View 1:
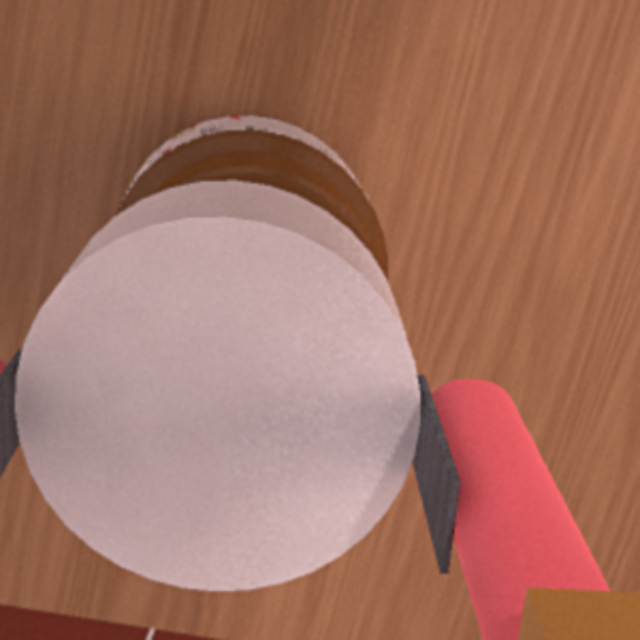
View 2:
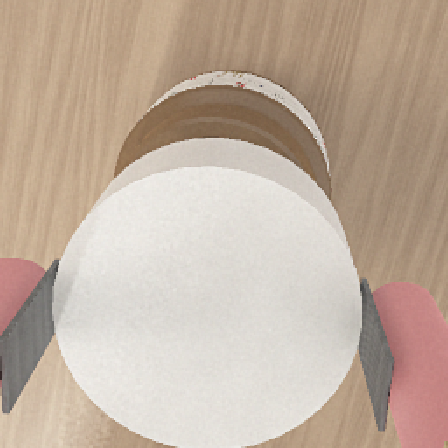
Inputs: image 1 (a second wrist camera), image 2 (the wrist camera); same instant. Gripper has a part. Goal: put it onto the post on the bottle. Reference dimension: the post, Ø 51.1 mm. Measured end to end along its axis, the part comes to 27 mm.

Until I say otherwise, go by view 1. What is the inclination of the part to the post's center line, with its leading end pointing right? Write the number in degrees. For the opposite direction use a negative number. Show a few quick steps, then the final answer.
Leading end at (230, 354)
20 mm back along its center line: (223, 399)
If it were straight, that would be at (229, 396)
The difference has a component of 5.9 px left
At about 7.0 px/mm, that's 5.9 / 7.0 = 0.8 mm
Its tail end leans asin(0.8 / 20) = 2° that way, so its leading end points right
So: +2

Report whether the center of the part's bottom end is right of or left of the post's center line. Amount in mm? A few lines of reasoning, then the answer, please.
Leading end at (230, 354), post at (249, 304)
Gap along the axis ≈ 32.4 mm
Pushed straight on, it lands at (231, 301)
Its miss has a component of 18.5 px left
Scale that way ≈ 5.35 px/mm
Offset = 18.5 / 5.35 = 3.5 mm
So: 3.5 mm left

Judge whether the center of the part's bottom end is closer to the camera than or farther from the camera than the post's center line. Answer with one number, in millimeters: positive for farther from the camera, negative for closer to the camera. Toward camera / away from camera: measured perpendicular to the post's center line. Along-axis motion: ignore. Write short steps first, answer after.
View 1: leading end at (230, 354), post at (249, 304)
View 2: leading end at (217, 269), post at (215, 221)
Let g be the gap along the axis, d the offset away from view 1's camera, and s the offset to the right in view 1
s ≈ -3.5 mm
In view 1 it looks 7.9 mm out along the axis: 0.26 g + 0.96 d + 0.03 s = 7.9
In view 2 it looks 9.4 mm out along the axis: 0.31 g - 0.91 d + 0.28 s = 9.4
Solving: g = 32.3 mm, d = -0.4 mm
So: -0.4

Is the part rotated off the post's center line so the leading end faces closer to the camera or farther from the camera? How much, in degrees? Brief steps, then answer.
If it were straight, the part would be seen about 18° from end-on
It's seen about 19° from end-on
Its tail end leans 19 - 18 = 1° farther from the camera, so its leading end points closer to the camera
So: 1° closer

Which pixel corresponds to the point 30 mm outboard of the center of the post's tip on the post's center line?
(251, 352)

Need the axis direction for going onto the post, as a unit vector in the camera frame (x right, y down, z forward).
[-0.11, -0.35, 0.93]

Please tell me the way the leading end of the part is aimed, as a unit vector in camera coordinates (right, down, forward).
[-0.07, -0.37, 0.93]

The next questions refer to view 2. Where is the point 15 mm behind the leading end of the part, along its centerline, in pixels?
(213, 295)

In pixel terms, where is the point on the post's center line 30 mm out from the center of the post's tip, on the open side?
(201, 263)

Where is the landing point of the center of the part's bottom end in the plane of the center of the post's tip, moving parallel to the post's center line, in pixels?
(229, 223)

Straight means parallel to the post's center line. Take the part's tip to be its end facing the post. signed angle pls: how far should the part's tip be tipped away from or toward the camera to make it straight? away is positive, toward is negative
-2°

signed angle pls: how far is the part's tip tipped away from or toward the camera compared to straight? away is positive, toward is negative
+2°
